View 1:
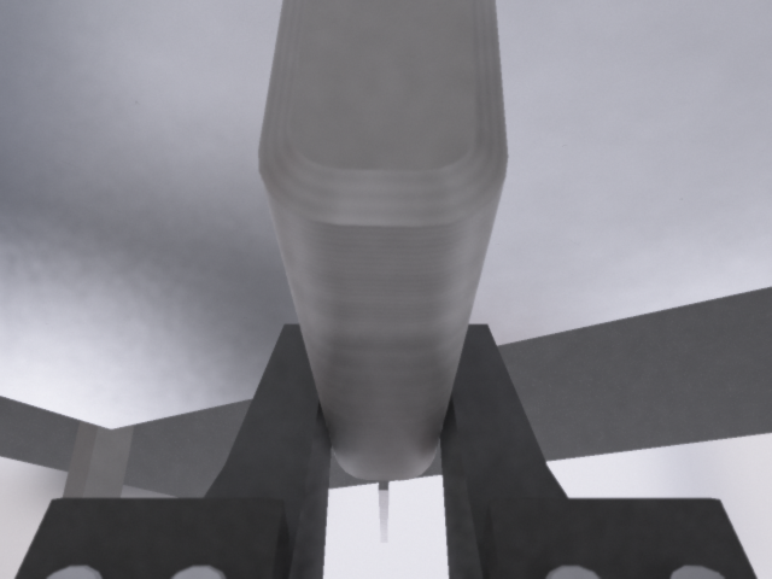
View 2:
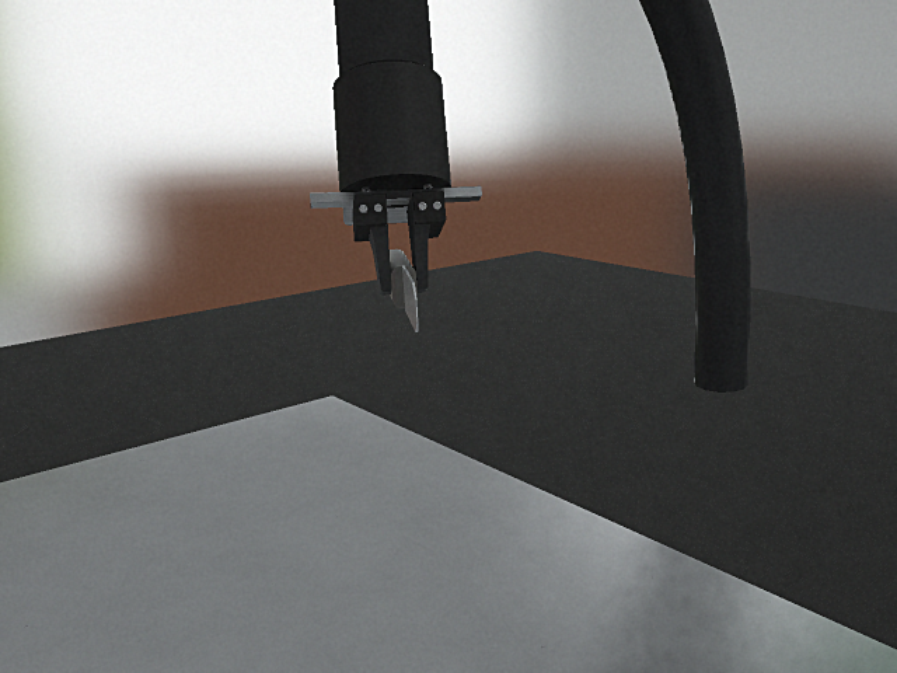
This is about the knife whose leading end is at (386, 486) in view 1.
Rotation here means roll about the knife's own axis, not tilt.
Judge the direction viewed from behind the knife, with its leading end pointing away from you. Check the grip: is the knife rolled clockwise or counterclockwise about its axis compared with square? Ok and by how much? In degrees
Clockwise, 2°
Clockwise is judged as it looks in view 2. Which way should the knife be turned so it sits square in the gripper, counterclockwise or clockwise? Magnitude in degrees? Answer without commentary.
Clockwise, 2°
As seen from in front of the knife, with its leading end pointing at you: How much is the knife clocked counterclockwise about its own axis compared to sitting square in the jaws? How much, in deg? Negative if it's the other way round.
+2
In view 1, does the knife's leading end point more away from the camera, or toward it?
Away
